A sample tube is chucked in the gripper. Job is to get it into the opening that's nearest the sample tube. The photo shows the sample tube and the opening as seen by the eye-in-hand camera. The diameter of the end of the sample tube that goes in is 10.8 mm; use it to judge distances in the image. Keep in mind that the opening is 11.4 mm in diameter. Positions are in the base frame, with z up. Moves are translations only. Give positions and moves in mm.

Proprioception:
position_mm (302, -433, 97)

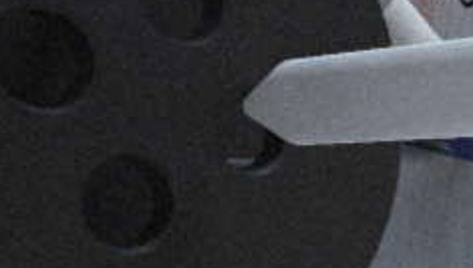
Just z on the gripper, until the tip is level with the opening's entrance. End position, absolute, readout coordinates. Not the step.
(302, -433, 91)
